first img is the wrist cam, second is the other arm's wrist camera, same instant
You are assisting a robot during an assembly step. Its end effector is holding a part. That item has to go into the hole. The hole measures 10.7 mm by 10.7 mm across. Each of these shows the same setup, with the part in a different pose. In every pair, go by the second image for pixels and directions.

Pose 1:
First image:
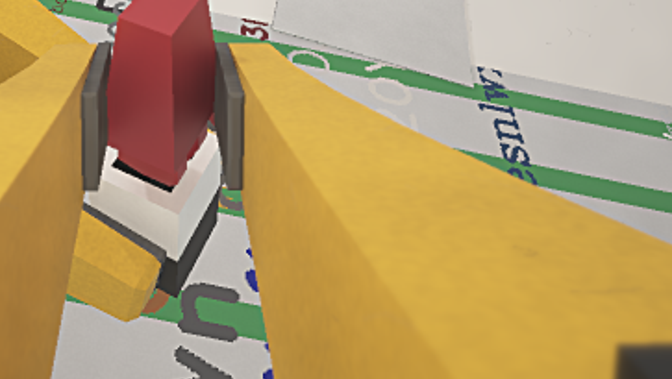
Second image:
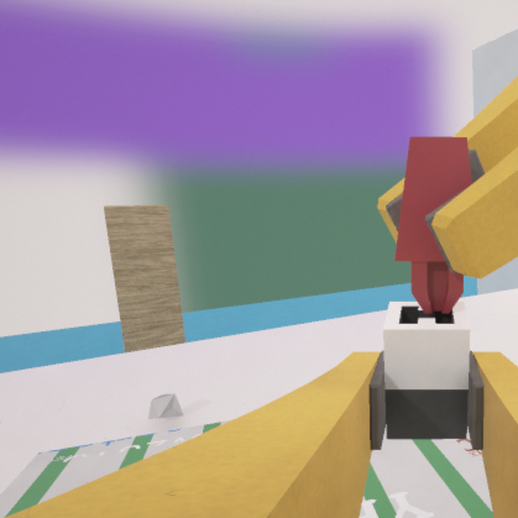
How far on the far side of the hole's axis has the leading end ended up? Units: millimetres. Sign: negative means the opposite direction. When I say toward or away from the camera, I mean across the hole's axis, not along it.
2
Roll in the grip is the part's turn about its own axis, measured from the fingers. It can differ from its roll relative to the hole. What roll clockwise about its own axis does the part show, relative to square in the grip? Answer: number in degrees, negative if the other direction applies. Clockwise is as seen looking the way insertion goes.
28

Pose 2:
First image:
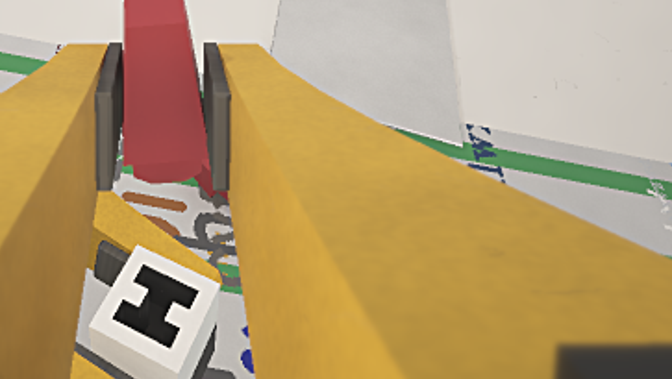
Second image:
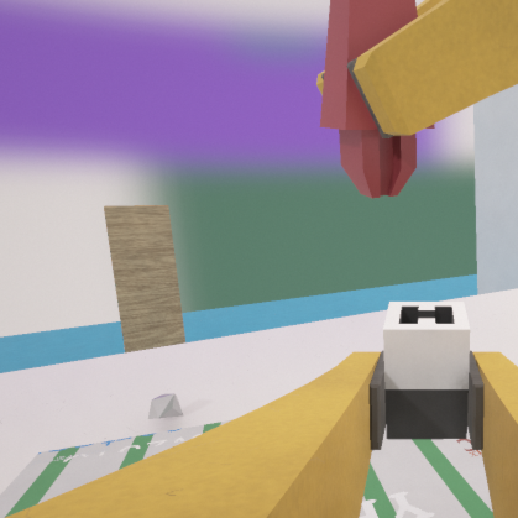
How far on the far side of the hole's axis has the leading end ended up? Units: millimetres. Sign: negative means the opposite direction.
-2
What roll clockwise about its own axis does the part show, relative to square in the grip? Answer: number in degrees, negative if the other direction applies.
-3

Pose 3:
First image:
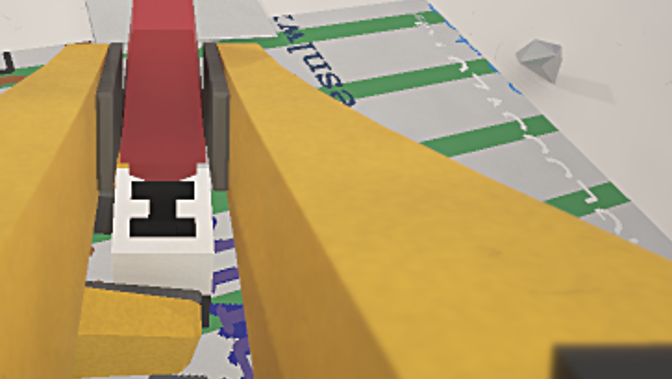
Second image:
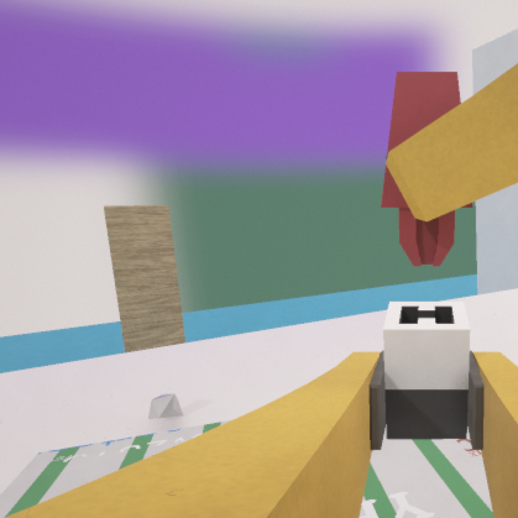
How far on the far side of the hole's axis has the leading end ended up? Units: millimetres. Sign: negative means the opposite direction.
0
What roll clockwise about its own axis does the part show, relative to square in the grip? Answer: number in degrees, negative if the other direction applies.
0

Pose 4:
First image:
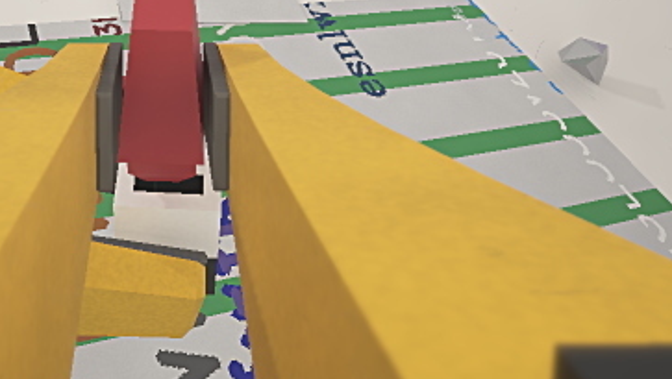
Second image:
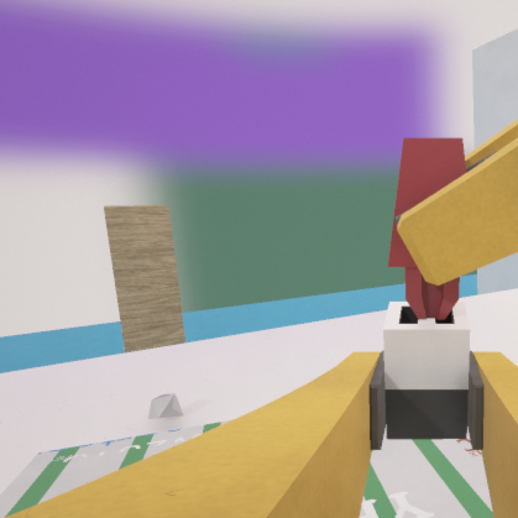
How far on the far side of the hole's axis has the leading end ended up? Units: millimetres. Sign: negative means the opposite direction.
-1
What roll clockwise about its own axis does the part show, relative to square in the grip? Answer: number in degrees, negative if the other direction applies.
3

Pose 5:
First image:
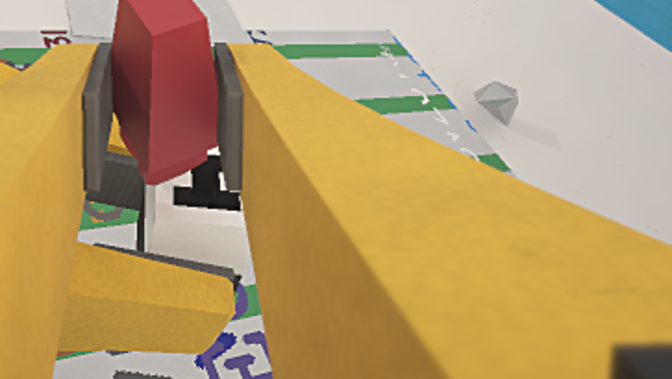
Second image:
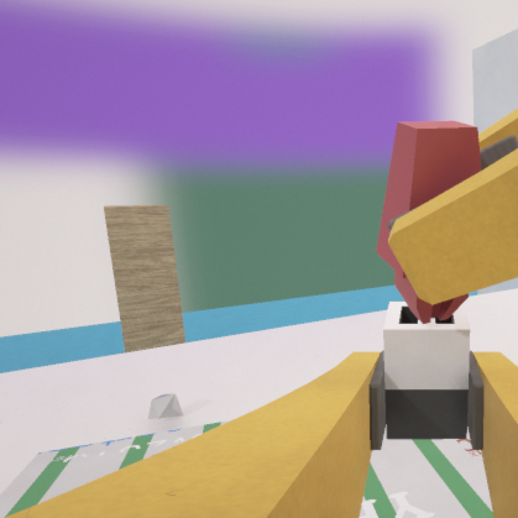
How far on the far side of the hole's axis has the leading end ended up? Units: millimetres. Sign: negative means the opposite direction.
-7
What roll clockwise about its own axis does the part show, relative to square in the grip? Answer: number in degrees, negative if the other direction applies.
-26
